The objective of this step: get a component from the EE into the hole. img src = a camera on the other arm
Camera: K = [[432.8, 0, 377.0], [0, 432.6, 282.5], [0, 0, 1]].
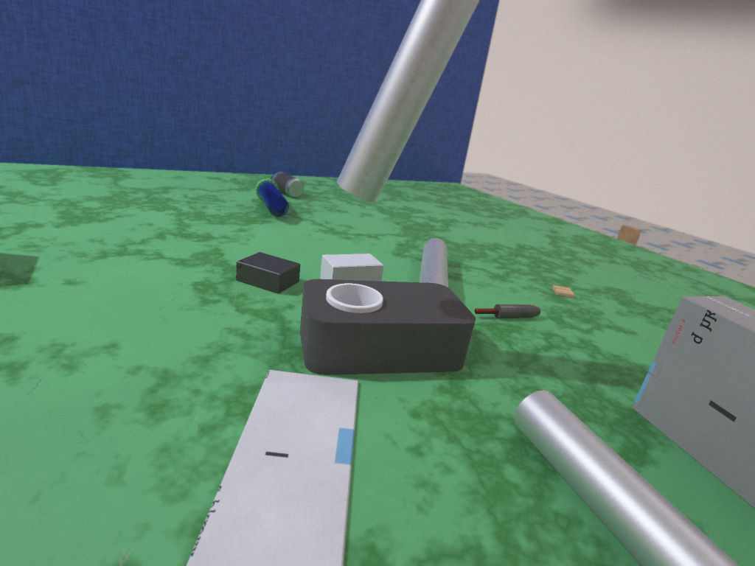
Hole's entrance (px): [355, 294]
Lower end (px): [356, 191]
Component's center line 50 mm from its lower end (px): [403, 95]
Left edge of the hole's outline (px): [330, 291]
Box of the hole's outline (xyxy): [330, 284, 379, 305]
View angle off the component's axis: 77.1 degrees
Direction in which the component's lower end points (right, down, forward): [-0.45, 0.81, 0.38]
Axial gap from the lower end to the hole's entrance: 55.8 mm
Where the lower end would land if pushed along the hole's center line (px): [344, 291]
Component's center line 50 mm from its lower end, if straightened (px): [369, 83]
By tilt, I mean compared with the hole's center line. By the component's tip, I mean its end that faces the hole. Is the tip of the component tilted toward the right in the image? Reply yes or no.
no
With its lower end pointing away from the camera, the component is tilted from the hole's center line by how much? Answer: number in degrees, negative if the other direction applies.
2.2
